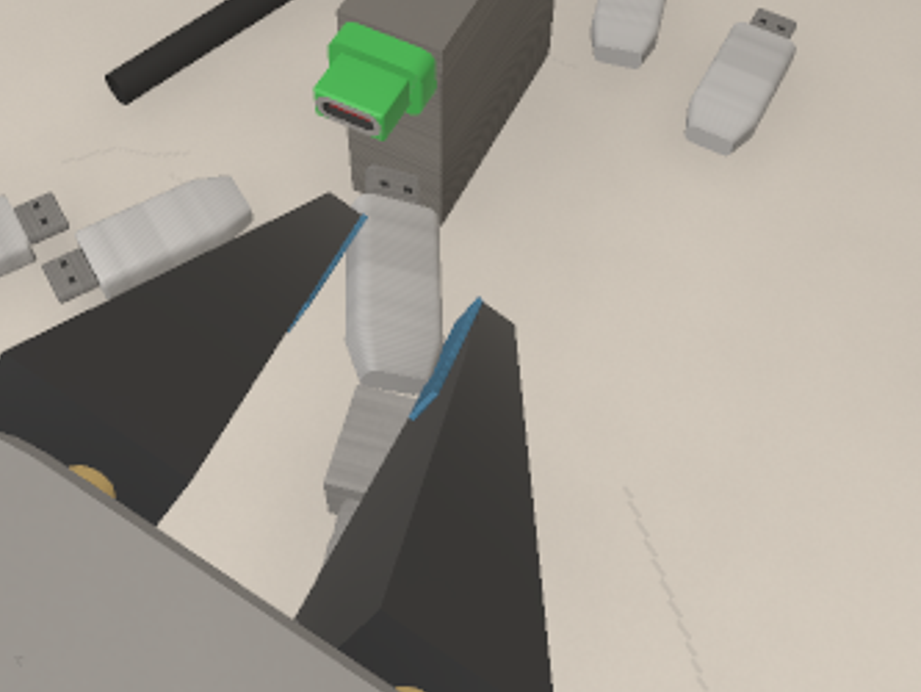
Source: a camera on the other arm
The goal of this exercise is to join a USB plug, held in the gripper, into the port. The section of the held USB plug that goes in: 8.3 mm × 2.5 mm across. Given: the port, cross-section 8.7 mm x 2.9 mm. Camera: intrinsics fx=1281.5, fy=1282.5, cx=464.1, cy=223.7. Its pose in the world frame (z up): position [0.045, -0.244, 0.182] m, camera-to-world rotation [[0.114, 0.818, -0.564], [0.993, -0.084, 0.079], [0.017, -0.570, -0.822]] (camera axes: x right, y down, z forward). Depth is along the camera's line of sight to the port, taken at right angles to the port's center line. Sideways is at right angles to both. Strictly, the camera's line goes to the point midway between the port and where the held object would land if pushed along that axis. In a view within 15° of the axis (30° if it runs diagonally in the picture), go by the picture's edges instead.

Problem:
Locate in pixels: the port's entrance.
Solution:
(348, 116)
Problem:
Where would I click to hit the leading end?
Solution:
(392, 173)
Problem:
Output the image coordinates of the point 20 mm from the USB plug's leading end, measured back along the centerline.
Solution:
(393, 289)
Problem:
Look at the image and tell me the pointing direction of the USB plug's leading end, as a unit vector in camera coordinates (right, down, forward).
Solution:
[-0.04, -0.81, 0.59]
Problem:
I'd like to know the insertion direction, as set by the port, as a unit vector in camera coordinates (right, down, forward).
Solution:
[0.45, -0.73, 0.52]
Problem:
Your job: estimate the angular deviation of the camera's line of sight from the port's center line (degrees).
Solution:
58
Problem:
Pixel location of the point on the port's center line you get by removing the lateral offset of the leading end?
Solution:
(338, 129)
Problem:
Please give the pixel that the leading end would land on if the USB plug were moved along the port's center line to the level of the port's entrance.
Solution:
(401, 160)
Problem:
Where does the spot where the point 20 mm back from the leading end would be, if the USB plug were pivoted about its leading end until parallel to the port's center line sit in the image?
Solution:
(323, 277)
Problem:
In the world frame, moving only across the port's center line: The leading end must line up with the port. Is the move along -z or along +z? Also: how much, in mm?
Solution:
5.3 mm +z
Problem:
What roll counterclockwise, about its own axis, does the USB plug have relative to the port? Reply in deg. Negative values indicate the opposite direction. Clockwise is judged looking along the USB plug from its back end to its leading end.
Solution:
-24
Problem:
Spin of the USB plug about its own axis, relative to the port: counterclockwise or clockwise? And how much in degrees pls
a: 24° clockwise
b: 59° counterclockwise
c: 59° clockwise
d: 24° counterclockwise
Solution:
a
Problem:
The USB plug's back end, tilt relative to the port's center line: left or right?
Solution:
Right
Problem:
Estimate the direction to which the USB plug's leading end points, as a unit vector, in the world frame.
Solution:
[-1.00, 0.07, -0.02]
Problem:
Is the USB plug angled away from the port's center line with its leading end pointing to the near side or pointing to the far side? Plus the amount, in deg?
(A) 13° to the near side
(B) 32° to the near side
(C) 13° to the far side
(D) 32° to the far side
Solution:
C
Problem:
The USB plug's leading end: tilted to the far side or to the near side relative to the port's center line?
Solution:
Far side
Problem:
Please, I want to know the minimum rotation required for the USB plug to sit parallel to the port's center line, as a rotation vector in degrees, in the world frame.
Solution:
[1, 1, -29]
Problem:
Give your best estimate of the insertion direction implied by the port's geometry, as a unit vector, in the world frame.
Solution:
[-0.84, 0.55, 0.00]
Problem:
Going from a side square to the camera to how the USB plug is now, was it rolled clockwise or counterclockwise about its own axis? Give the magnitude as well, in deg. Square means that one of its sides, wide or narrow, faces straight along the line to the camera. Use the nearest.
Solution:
23° clockwise
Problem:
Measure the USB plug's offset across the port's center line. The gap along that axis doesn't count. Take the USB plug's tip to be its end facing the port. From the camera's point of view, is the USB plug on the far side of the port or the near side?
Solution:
The far side
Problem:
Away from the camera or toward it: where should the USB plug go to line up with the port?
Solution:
Toward it
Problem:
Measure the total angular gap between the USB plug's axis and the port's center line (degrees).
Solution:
29
